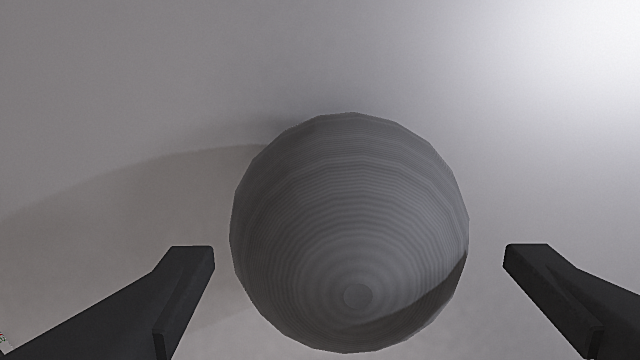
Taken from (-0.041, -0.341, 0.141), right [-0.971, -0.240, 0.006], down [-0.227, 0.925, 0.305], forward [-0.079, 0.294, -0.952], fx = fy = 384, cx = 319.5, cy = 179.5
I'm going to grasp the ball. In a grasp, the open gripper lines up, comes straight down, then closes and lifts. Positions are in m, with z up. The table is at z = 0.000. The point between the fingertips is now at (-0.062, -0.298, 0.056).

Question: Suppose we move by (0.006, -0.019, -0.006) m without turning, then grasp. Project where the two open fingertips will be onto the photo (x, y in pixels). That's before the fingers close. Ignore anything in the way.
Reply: (207, 171) and (497, 170)

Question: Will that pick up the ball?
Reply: No

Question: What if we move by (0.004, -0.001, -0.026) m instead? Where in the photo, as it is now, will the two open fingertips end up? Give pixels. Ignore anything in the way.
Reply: (224, 208) and (454, 207)
